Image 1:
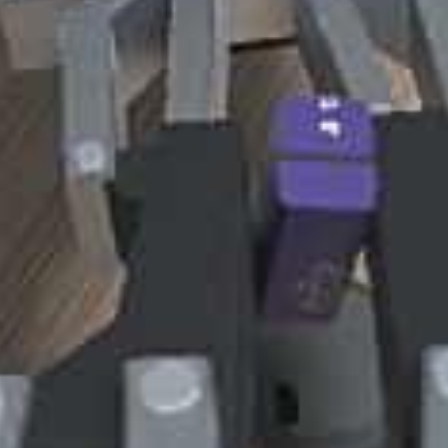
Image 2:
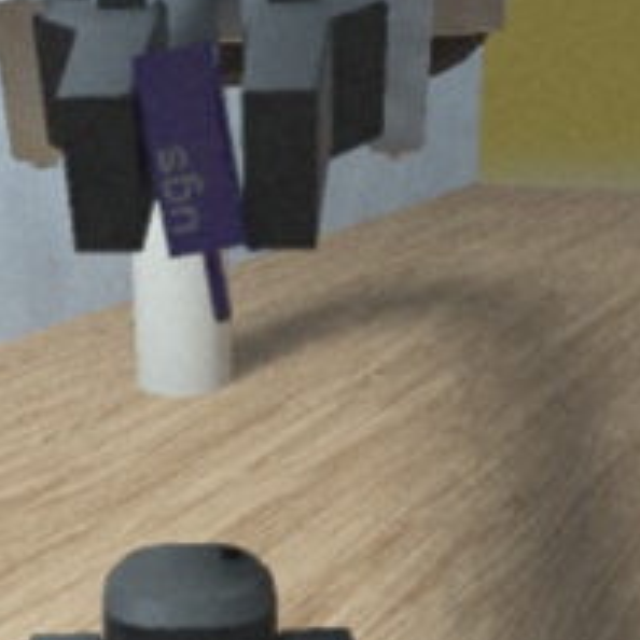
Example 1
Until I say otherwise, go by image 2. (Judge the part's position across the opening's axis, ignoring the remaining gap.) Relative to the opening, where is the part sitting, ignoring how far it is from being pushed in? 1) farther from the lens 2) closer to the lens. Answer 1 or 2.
1
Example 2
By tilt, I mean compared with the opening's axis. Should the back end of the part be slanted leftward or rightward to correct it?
It should be slanted rightward.
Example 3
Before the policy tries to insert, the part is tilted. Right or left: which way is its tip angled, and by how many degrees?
Right, 10 degrees
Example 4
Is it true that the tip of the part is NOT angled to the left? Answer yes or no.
yes
